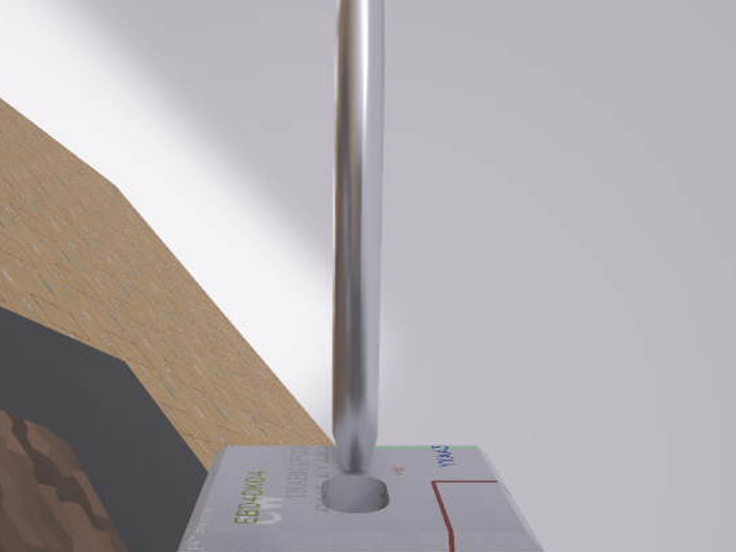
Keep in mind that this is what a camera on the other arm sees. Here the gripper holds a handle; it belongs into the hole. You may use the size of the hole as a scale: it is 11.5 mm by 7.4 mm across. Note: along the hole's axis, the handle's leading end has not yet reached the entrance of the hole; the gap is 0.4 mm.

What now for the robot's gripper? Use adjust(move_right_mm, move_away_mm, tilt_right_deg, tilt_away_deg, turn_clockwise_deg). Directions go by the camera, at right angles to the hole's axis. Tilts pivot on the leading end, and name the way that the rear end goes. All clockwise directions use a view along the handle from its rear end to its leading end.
adjust(0.1, -8.2, 0, -5, 4)
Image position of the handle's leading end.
(353, 465)
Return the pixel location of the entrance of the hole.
(354, 493)
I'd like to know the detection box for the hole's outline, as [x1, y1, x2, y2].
[321, 475, 389, 513]
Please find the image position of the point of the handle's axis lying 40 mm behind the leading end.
(358, 105)
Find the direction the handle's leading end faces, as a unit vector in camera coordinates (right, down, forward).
[0.00, 0.97, 0.24]
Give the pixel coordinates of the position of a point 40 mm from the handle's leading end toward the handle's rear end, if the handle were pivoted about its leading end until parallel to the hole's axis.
(358, 100)
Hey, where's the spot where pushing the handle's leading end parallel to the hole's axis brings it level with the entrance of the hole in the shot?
(353, 468)
